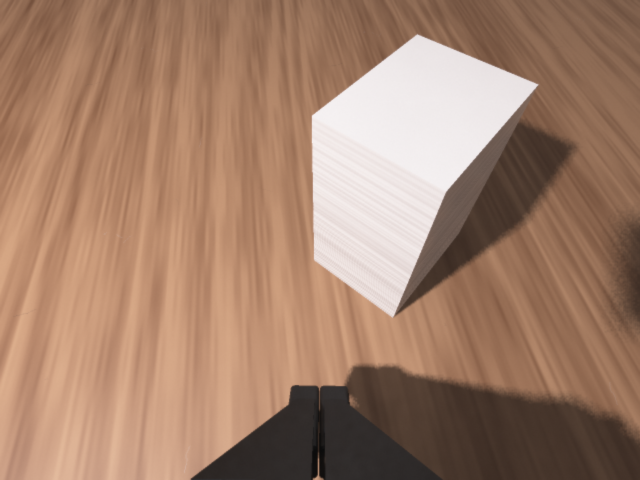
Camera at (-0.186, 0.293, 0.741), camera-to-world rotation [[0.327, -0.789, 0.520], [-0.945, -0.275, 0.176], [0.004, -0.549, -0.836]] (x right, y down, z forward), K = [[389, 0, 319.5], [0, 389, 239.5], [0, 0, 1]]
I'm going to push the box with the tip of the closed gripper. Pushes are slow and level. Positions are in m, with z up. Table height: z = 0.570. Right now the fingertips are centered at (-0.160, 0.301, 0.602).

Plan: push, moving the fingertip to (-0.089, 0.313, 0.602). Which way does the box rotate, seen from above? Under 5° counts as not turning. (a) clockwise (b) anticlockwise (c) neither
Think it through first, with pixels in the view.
The push goes from (319, 398) to (346, 226).
In the view, it goes mostly up.
The center of mass is at (403, 189). Projected to the push's height, it's at (398, 208).
The push's line passes left of the center of mass.
Pushing up, left of the center of mass, turns it clockwise.
Answer: a

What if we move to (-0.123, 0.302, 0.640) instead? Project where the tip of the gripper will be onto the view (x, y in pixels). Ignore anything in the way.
(357, 249)

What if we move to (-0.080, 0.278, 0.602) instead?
(429, 232)
